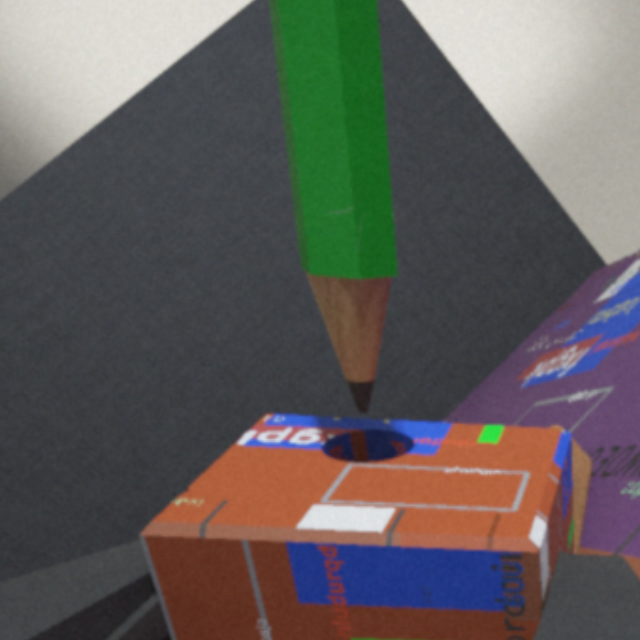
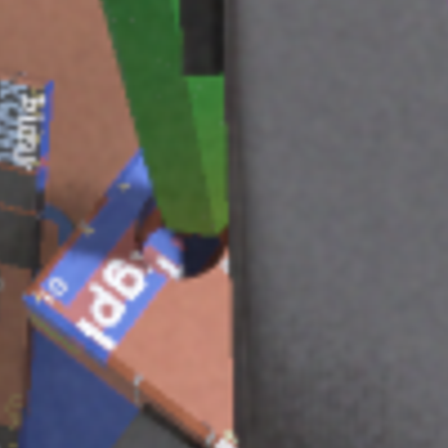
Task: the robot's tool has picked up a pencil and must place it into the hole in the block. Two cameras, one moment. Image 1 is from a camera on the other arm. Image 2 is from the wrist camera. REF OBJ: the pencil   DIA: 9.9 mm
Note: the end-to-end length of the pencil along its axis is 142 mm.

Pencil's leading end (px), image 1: (363, 411)
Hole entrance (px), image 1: (368, 445)
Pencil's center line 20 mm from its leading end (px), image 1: (343, 214)
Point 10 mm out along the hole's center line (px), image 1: (355, 359)
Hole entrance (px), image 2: (182, 231)
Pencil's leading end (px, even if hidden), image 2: (207, 230)
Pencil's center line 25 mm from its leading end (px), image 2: (192, 159)
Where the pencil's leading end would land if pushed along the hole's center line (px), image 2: (206, 239)
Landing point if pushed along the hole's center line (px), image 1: (369, 454)
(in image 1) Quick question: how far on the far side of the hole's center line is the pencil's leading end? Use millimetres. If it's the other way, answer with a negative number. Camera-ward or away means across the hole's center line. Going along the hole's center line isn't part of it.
-2.7
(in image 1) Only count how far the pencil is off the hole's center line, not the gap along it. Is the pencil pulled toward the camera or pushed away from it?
pulled
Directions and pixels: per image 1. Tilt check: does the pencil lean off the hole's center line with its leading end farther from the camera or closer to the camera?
Closer
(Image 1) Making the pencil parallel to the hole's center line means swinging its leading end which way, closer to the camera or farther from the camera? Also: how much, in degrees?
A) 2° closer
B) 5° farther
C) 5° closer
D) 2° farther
B
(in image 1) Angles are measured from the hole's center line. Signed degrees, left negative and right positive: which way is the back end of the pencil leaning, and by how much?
+3°
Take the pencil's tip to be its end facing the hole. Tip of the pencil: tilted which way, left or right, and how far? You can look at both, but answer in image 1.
3° to the left
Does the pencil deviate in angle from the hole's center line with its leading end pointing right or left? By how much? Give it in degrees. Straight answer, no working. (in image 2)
3° right
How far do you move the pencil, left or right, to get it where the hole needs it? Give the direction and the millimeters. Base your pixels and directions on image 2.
2.6 mm left
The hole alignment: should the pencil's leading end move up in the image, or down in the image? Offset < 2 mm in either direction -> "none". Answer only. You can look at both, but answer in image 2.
none
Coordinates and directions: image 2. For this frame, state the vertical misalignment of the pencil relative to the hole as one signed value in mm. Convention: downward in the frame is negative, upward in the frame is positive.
-0.8 mm
